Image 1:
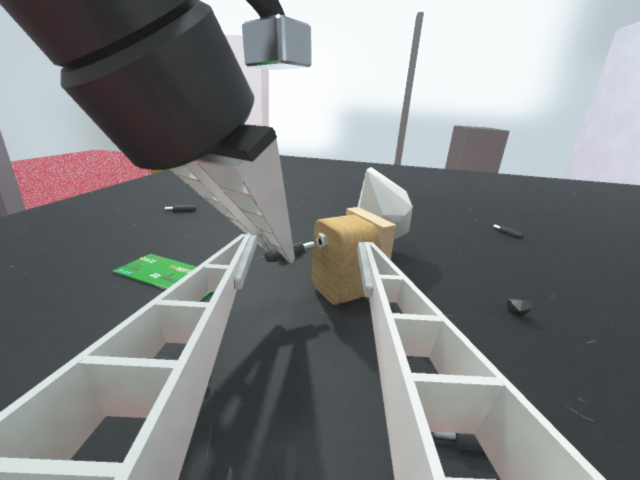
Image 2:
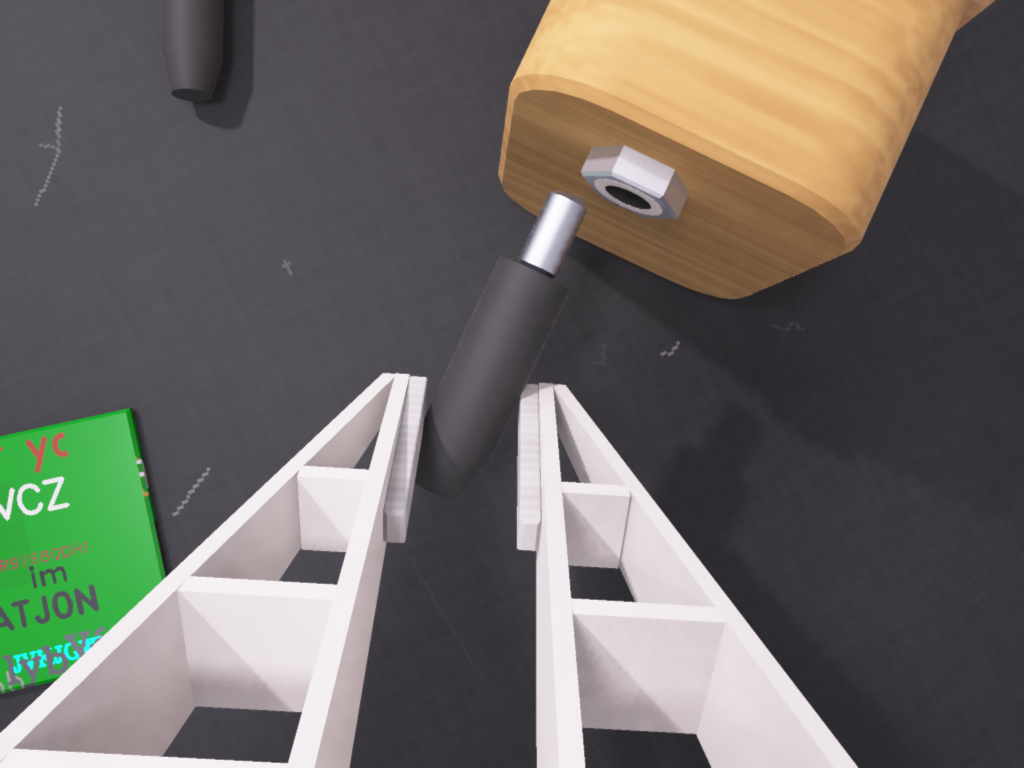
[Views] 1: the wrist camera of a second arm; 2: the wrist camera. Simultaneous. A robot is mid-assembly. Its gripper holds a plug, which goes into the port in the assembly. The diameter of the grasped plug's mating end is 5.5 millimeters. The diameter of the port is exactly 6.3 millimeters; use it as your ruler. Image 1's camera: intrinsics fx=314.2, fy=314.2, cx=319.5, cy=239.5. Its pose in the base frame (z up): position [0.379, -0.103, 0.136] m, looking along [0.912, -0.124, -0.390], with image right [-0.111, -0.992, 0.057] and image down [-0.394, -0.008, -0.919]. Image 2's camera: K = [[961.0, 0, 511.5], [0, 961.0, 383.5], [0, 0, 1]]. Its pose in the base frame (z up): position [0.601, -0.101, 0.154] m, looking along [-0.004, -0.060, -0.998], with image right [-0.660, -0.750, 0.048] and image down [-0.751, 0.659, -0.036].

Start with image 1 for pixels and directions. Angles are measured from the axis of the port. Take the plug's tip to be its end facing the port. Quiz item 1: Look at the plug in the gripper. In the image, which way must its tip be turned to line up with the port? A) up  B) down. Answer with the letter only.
B
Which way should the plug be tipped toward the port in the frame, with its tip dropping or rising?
dropping
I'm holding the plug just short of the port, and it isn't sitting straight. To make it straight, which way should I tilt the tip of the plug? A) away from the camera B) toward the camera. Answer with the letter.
A
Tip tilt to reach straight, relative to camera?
2.2° away from the camera.
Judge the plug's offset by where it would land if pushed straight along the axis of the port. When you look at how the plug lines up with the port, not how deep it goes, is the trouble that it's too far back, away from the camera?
Yes
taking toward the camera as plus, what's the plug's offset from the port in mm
-8.1 mm
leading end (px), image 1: [313, 244]
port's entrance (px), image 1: [320, 241]
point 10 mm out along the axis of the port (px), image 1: [309, 243]
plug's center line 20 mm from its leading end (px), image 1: [292, 250]
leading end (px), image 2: [570, 196]
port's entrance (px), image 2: [628, 197]
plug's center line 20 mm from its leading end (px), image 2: [505, 336]
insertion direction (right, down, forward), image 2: [0.42, -0.90, 0.05]
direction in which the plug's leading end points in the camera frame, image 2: [0.42, -0.91, -0.03]
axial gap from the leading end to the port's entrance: 0.17 cm
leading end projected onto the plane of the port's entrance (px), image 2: [576, 184]
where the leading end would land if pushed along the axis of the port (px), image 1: [315, 244]
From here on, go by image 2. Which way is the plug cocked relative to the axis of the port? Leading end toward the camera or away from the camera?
toward
